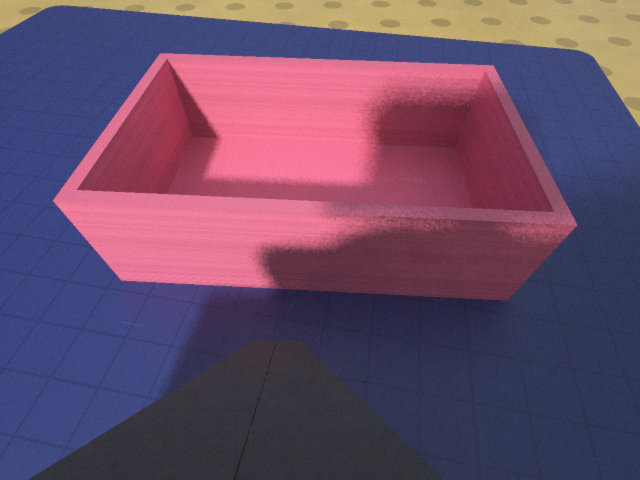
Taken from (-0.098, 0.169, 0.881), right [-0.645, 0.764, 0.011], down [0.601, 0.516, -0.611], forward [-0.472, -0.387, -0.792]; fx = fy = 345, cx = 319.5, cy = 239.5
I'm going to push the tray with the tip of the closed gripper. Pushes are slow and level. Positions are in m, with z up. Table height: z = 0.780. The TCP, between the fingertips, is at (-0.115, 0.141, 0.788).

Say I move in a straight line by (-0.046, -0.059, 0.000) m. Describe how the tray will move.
It slides, and turns clockwise by about 30° (seen from above).
